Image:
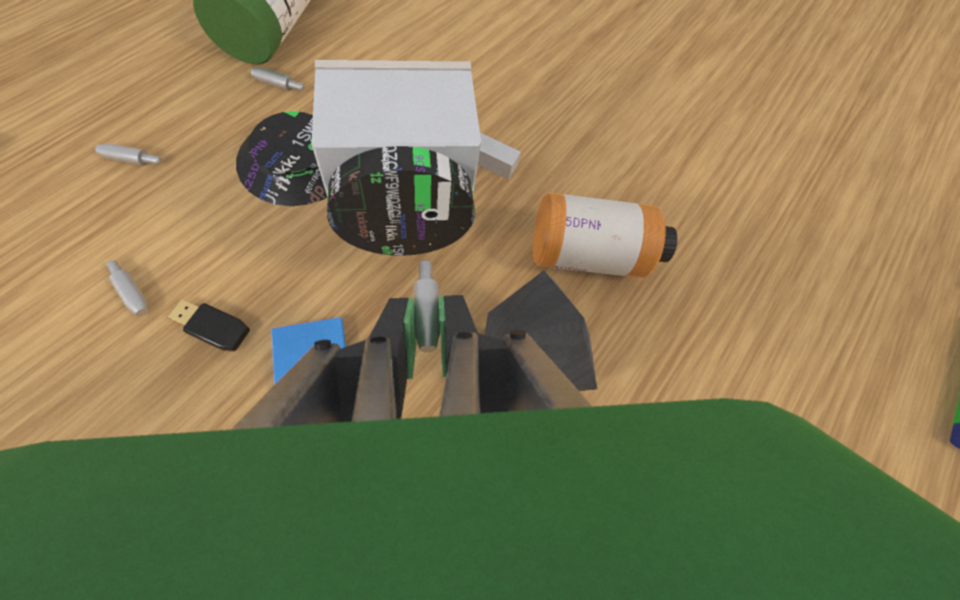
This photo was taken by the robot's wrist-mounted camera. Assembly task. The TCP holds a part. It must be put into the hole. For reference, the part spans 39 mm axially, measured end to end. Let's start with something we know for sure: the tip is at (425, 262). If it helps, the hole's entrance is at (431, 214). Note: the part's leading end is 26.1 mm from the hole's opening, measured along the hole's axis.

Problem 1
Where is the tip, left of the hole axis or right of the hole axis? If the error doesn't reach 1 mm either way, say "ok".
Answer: Left

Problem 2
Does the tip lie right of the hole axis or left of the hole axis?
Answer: Left

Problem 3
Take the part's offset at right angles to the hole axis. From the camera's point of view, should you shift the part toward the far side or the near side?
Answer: The far side

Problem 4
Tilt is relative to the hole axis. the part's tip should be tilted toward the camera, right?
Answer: yes

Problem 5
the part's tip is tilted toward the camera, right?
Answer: no

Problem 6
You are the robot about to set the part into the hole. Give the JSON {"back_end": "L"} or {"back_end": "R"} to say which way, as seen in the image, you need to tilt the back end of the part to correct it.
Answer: {"back_end": "R"}
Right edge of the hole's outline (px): (438, 214)
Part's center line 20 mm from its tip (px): (426, 304)
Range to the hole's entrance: 21.4 cm
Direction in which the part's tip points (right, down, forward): [-0.07, -0.87, 0.48]
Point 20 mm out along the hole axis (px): (434, 253)
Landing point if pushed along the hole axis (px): (421, 211)
